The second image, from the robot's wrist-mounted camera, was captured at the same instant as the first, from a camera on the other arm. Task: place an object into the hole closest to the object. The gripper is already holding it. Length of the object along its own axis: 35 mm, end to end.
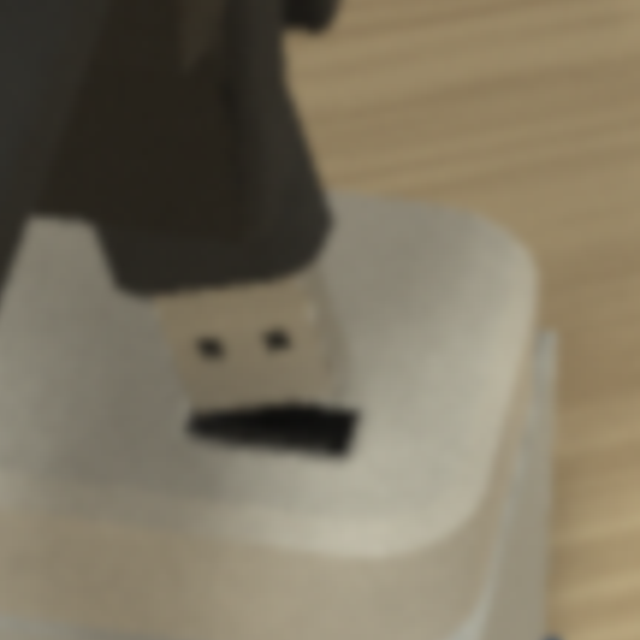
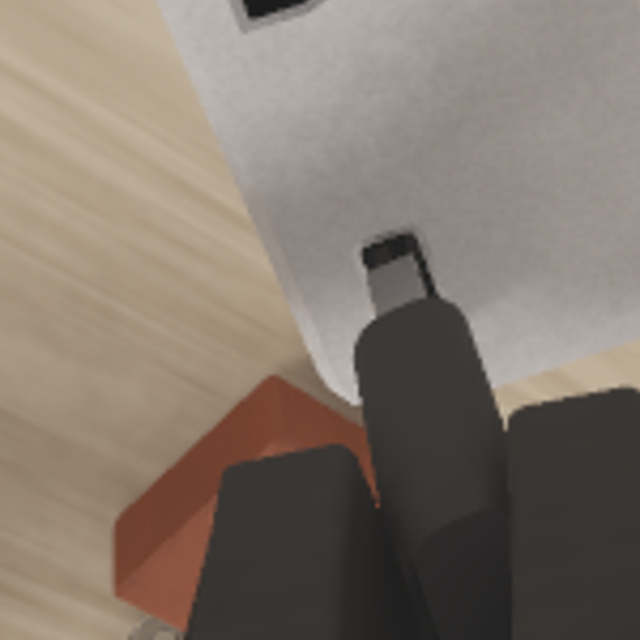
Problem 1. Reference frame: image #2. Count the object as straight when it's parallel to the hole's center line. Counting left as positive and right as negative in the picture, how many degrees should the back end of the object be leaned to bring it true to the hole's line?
4°
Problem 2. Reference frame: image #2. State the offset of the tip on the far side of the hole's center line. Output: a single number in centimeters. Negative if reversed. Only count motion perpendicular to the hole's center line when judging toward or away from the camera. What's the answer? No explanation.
0.0
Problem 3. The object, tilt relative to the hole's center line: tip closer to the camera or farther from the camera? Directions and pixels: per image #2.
Farther
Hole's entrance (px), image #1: (272,422)
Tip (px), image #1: (273,388)
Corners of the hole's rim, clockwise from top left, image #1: (199,387), (362,410), (347,458), (181,435)
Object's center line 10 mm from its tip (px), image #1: (234,279)
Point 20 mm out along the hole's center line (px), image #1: (267,225)
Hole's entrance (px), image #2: (405,290)
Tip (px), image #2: (409,323)
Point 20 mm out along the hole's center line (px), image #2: (432,493)
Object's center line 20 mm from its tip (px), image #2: (446,458)
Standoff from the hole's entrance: 0.4 cm
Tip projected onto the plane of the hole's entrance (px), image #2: (405,291)
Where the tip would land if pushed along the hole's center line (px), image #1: (274,423)
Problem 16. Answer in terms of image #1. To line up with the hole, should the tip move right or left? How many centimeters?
0.0 cm
